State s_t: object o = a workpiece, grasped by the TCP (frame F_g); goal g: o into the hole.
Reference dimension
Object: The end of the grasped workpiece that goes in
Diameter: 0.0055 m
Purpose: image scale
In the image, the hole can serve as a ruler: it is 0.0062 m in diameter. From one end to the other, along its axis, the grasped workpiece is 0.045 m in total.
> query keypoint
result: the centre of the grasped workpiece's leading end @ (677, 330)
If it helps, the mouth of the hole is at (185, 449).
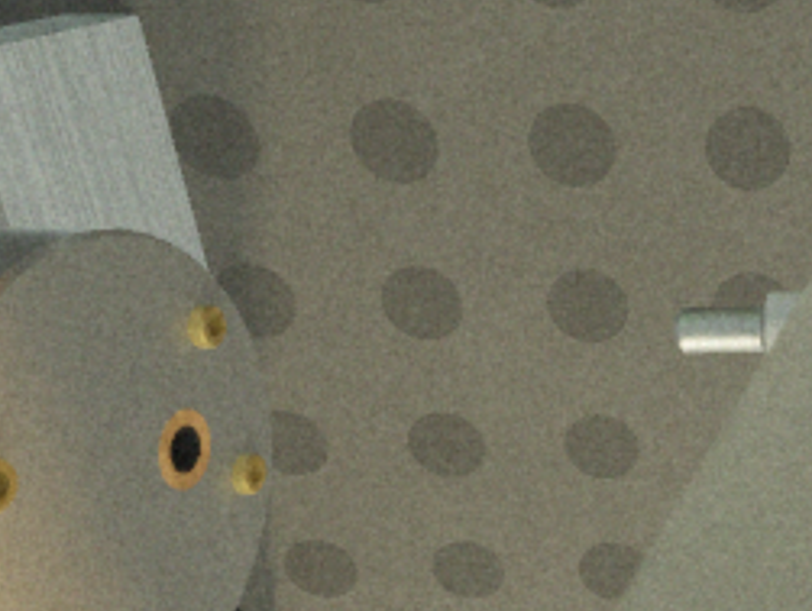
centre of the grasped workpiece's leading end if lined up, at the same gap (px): (689, 450)
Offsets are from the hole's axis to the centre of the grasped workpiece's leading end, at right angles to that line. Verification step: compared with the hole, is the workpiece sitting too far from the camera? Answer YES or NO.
NO
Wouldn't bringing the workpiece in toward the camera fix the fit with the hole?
No
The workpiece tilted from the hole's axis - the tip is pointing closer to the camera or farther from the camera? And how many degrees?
farther, 2°
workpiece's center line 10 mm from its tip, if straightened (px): (761, 331)
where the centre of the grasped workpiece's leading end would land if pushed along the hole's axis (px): (131, 328)
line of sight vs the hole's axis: 58°
